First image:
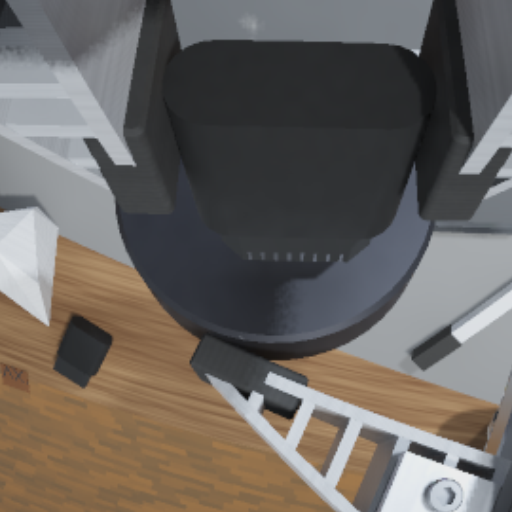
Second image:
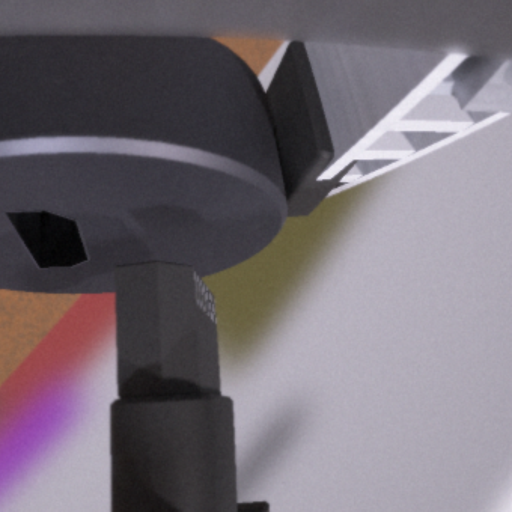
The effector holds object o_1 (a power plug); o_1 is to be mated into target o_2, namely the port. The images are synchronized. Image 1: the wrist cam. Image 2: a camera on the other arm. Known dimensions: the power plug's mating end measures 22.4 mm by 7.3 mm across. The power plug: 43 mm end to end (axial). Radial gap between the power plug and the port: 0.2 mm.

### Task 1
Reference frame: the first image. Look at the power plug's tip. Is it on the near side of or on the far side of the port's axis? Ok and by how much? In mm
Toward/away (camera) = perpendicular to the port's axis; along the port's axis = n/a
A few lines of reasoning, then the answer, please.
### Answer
The first image: tip at (295, 239), port at (293, 168)
The second image: tip at (174, 285), port at (53, 243)
Let g be the gap along the axis, d the offset away from the first image's camera, and s the offset to the right in the first image
s ≈ 0.6 mm
In the first image it looks -10.8 mm out along the axis: 0.44 g + 0.9 d - 0.01 s = -10.8
In the second image it looks 4.9 mm out along the axis: 0.95 g + 0.13 d - 0.29 s = 4.9
Solving: g = 7.5 mm, d = -15.7 mm
=> Near side, 15.7 mm

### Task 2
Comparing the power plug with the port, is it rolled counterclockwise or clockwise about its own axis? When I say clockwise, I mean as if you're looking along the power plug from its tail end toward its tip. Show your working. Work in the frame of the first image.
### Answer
Across its tip, its midline runs from (222, 237) to (369, 240)
Matched to the port, that would run from (226, 219) to (366, 259)
So it's rolled about 16° counterclockwise
=> Counterclockwise

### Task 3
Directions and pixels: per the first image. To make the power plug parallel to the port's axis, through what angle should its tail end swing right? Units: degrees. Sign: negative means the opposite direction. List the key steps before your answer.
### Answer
Tip at (295, 239)
30 mm back along its center line: (298, 146)
If it were straight, that would be at (298, 146)
The difference has a component of 0.0 px left
At about 8.84 px/mm, that's 0.0 / 8.84 = 0.0 mm
Its tail end leans asin(0.0 / 30) = 0° that way
=> 0

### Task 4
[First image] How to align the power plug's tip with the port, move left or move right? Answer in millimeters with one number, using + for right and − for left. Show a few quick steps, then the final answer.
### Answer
Tip at (295, 239), port at (293, 168)
Gap along the axis ≈ 7.6 mm
Pushed straight in, it lands at (295, 255)
Its miss has a component of 3.6 px right
Scale that way ≈ 5.98 px/mm
Offset = 3.6 / 5.98 = 0.6 mm
=> -0.6

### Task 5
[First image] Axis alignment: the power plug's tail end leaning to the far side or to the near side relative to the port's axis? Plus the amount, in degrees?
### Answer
0°
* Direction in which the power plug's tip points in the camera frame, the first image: [0.01, 0.49, 0.87]
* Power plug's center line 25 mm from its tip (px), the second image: (182, 501)
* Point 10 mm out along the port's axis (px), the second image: (52, 317)
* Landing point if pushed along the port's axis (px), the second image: (169, 224)
